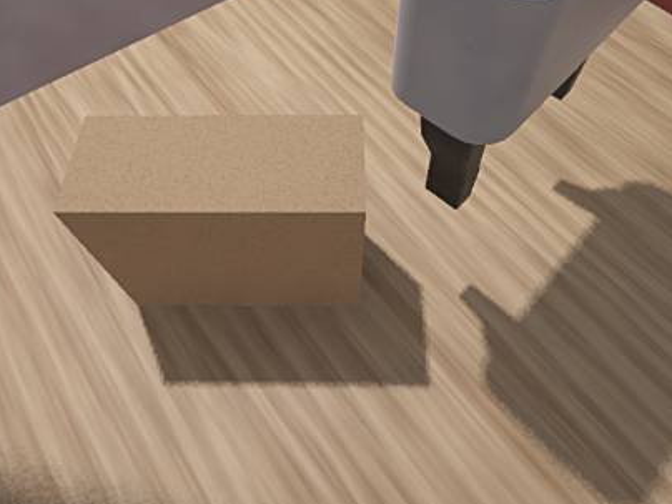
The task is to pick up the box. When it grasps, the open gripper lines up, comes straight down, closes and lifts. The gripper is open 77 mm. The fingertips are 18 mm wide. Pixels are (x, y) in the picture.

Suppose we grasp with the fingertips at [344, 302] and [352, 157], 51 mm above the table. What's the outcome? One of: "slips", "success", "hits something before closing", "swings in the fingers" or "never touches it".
success
